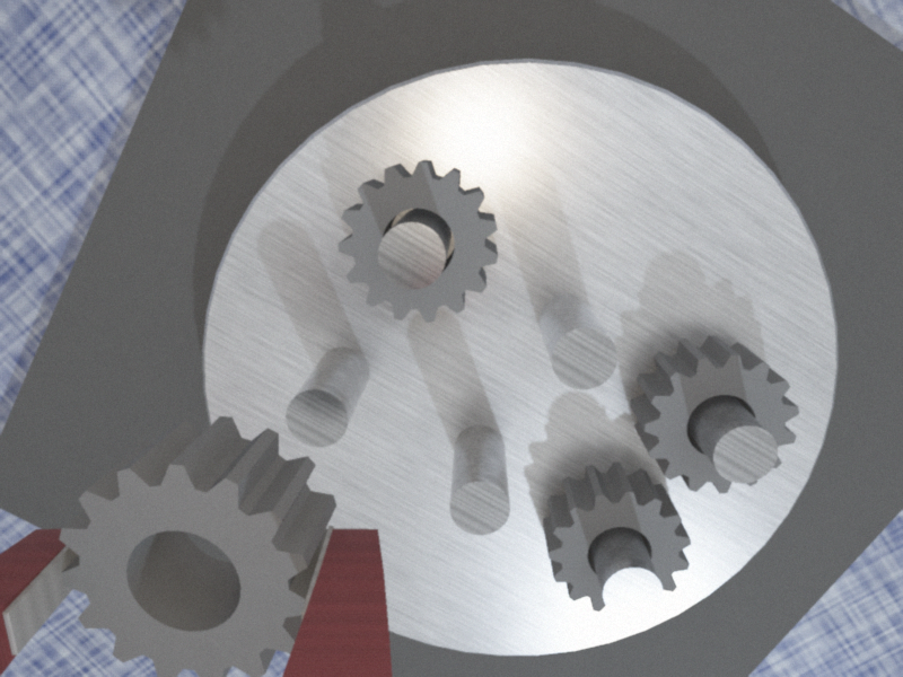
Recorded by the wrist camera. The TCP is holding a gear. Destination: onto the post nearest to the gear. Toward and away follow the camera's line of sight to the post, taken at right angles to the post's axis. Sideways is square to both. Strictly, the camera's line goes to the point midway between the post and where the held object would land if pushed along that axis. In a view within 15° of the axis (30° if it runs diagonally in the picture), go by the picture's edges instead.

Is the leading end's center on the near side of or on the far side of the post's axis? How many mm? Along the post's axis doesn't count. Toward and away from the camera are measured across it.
Far side, 2.4 mm

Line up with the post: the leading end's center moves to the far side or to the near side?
Near side

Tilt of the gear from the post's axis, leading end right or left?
Right

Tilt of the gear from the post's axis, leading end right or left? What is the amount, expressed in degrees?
Right, 2°

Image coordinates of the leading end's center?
x=229, y=519

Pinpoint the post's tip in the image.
x=316, y=418

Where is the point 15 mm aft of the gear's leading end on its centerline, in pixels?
x=185, y=579

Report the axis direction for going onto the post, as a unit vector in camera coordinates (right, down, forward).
[0.04, -0.29, 0.96]

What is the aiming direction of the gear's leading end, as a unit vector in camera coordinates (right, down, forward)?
[0.09, -0.29, 0.95]

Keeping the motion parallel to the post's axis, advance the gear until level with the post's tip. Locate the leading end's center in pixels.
x=295, y=418

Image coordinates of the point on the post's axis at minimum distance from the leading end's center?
x=258, y=520

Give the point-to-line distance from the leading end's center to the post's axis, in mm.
4.6 mm
